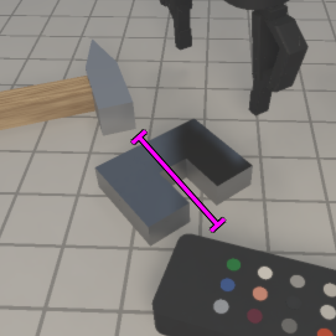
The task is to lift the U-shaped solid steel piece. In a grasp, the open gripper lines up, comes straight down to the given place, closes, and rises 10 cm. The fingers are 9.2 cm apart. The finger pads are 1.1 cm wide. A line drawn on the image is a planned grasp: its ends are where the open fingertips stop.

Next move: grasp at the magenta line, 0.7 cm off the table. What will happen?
It's held firmly, and lifts cleanly.
